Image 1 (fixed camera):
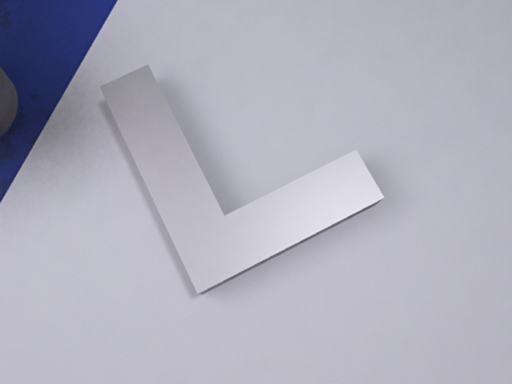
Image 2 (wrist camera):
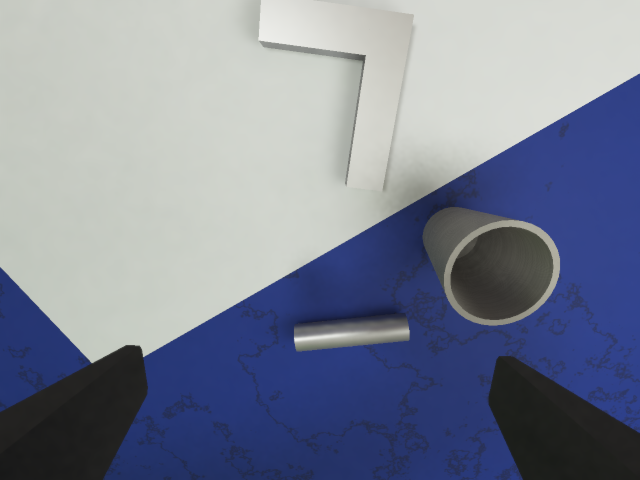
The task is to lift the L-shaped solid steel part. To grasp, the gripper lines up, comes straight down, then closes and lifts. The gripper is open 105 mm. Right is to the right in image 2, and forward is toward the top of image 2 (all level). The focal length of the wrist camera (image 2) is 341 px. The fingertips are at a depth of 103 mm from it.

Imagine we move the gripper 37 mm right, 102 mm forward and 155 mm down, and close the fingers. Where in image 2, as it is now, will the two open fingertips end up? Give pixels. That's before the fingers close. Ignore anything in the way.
(297, 77) and (461, 81)

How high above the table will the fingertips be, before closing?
6 mm

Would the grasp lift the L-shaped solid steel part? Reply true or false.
true
